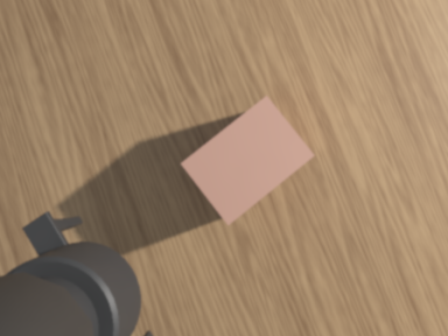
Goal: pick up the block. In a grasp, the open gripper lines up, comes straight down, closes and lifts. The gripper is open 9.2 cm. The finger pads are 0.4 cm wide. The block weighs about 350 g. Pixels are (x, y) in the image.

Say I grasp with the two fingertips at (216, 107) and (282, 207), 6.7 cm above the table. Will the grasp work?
Yes
